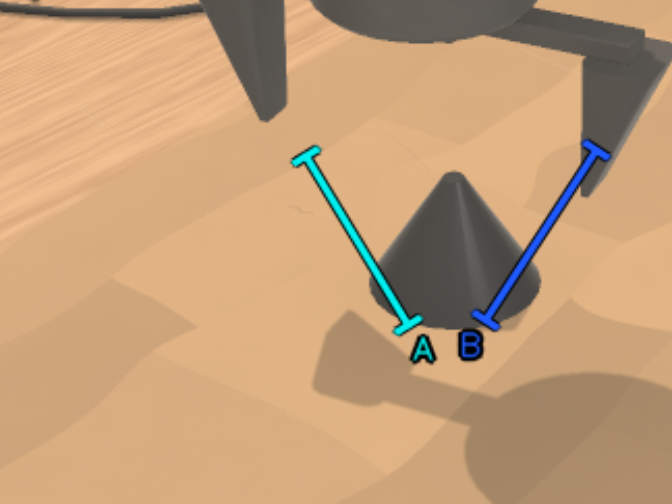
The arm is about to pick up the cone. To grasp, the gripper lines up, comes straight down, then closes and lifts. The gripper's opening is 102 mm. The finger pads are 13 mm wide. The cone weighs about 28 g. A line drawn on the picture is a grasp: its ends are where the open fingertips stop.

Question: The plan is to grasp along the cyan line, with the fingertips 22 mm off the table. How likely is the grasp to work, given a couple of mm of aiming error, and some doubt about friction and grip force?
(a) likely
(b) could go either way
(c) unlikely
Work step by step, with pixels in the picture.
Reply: Open fingertips: [306, 156] and [408, 325]
Way in: clear.
Between the pads: nothing. They close 12 mm to the side of it.
Answer: c
